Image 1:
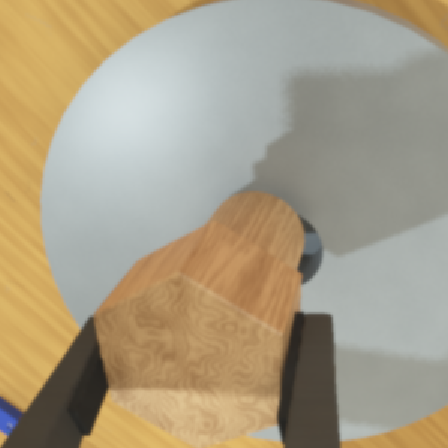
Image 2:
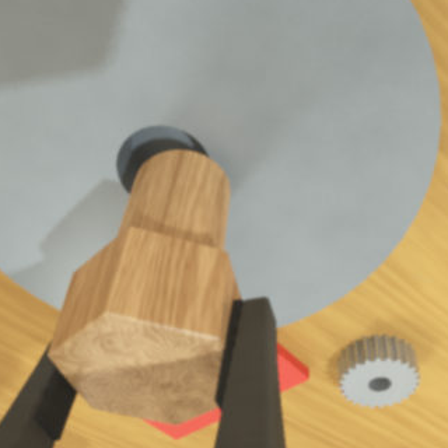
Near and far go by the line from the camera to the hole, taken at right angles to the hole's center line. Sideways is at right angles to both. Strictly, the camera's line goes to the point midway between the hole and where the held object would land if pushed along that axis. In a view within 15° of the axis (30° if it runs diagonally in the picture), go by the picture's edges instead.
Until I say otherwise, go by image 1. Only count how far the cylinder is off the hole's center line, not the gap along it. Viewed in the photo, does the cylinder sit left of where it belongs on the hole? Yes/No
Yes

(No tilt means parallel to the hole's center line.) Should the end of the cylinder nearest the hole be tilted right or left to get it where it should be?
left

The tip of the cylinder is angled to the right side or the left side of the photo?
It is angled to the right side.

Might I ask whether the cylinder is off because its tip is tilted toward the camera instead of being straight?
No

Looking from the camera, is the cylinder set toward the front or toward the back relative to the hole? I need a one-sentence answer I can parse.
It is set toward the front.

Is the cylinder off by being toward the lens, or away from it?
Toward the lens, 4.6 mm.
